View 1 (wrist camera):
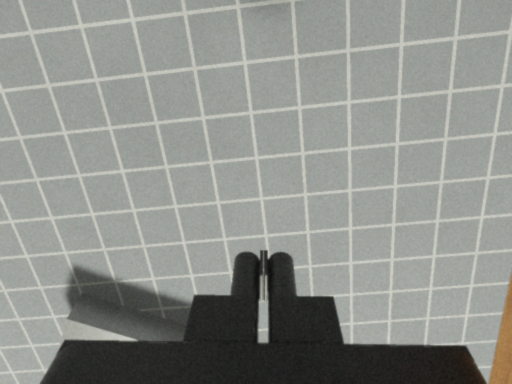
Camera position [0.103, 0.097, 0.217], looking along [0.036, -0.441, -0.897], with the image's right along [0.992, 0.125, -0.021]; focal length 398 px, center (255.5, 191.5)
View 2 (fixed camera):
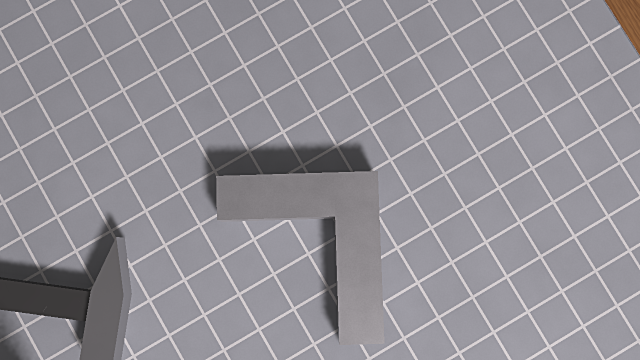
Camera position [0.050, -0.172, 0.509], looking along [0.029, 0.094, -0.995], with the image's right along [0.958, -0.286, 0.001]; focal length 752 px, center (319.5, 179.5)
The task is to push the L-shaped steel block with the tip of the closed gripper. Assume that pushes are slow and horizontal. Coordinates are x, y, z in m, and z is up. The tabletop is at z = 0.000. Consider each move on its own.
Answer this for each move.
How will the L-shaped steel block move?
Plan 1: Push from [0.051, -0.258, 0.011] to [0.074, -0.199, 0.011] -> It slides, and turns counterclockwise by about 15° (seen from above).
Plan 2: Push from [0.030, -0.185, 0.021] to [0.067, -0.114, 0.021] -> It slides, and turns clockwise by about 15° (seen from above).
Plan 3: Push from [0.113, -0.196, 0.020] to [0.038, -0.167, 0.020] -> It slides, and turns clockwise by about 30° (seen from above).
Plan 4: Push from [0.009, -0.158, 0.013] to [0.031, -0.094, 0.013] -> It slides, and turns clockwise by about 40° (seen from above).
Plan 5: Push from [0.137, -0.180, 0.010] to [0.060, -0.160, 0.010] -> It slides along with almost no turn.
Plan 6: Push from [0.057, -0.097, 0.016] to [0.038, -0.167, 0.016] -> It slides, and turns counterclockwise by about 30° (seen from above).
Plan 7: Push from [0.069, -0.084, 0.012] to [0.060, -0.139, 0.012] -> It slides along with almost no turn.
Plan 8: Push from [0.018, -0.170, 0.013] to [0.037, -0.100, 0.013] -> It slides, and turns clockwise by about 35° (seen from above).
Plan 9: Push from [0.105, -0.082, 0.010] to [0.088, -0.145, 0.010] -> It slides, and turns clockwise by about 15° (seen from above).
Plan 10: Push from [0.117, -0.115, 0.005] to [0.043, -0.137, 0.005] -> It slides, and turns counterclockwise by about 20° (seen from above).
